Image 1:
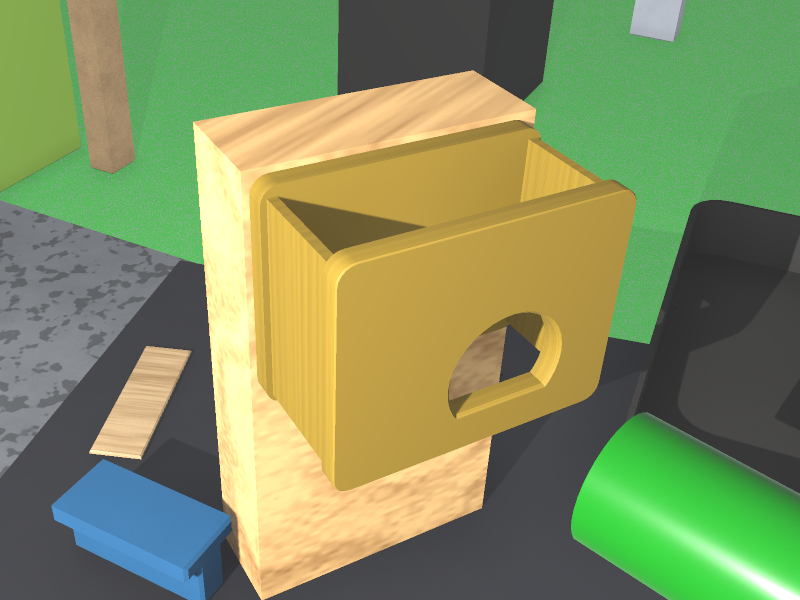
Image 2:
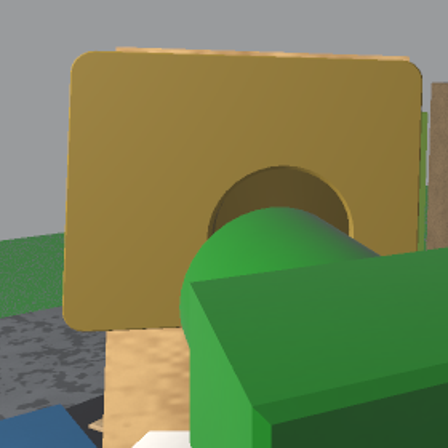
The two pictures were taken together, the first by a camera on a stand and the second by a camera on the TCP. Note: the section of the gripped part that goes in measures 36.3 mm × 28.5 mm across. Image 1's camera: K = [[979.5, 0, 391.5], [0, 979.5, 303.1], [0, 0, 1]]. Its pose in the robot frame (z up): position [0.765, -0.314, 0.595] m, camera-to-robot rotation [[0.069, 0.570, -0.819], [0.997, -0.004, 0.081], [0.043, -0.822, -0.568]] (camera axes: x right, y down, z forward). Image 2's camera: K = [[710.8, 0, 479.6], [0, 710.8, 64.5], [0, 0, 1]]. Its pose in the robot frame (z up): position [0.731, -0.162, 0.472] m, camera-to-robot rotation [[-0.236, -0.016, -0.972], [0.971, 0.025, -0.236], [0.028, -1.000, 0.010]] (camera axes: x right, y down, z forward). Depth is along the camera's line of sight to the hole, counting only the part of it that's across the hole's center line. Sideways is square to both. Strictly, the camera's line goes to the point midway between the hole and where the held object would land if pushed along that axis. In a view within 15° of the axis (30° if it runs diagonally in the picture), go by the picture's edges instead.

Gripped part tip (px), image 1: [614, 477]
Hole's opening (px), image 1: [506, 371]
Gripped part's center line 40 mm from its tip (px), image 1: [765, 566]
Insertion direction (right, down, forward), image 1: [-0.50, -0.51, 0.70]
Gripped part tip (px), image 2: [271, 293]
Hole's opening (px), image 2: [281, 236]
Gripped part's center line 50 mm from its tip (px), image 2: [348, 383]
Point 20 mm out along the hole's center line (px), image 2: [277, 255]
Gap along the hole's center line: 45.5 mm
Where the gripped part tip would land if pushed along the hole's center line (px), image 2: [283, 241]
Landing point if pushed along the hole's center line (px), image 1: [506, 374]
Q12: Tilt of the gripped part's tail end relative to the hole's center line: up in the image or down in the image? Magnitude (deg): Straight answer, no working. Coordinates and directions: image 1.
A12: Up, 13°
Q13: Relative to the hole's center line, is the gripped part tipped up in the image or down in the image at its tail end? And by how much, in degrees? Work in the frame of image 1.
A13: Up, 13°
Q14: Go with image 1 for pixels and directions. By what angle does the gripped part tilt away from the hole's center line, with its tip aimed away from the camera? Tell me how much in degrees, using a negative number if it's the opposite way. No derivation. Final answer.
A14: -10
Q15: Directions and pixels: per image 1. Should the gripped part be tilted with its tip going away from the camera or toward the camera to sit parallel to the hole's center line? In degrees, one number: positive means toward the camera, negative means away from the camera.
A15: -10
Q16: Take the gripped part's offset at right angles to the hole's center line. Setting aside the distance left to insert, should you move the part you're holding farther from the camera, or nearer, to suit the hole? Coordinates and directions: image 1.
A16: Nearer
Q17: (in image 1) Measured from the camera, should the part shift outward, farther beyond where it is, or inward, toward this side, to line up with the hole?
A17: Inward
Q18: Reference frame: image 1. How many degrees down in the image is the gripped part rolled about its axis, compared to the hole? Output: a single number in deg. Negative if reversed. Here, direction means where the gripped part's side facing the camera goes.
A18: 2
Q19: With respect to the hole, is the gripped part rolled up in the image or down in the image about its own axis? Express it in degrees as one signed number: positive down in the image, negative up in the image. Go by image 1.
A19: 2
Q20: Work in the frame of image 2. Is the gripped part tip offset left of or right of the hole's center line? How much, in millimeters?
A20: Right, 0.3 mm
